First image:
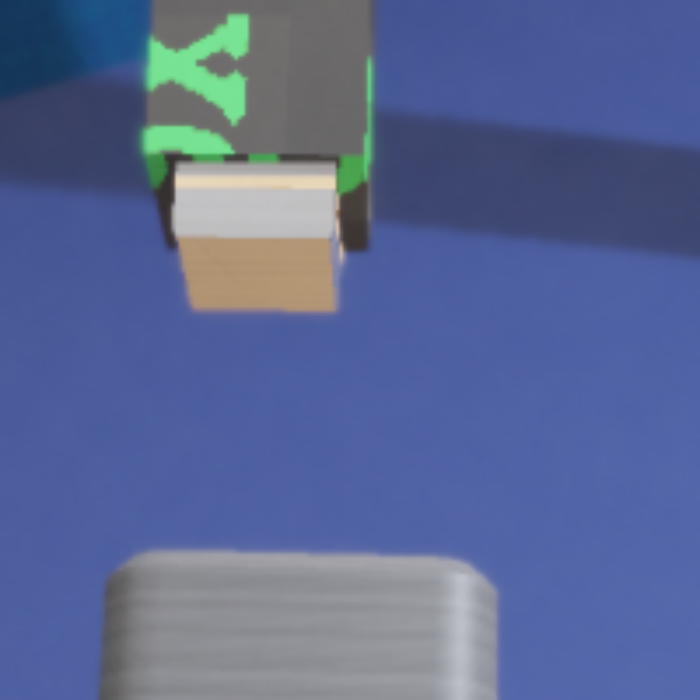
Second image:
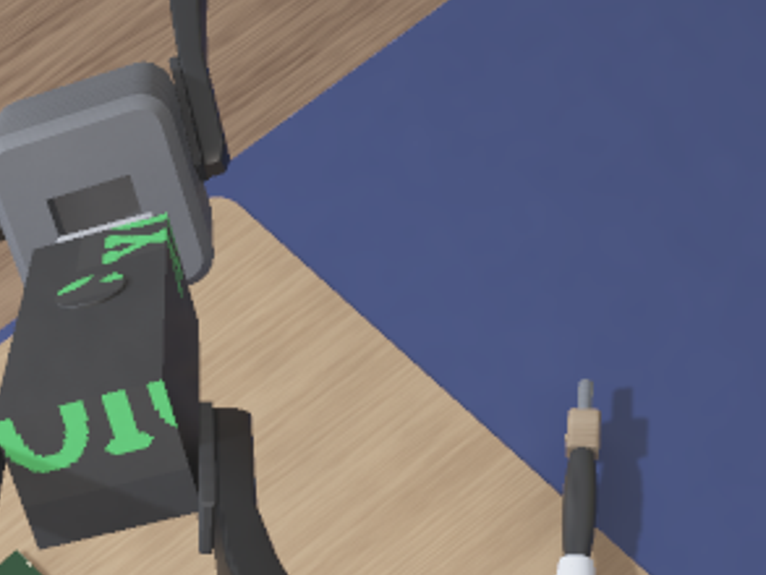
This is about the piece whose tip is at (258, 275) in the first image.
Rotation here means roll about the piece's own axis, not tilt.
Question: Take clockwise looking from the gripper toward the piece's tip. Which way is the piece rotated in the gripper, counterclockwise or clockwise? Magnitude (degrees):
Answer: Counterclockwise, 17.3°
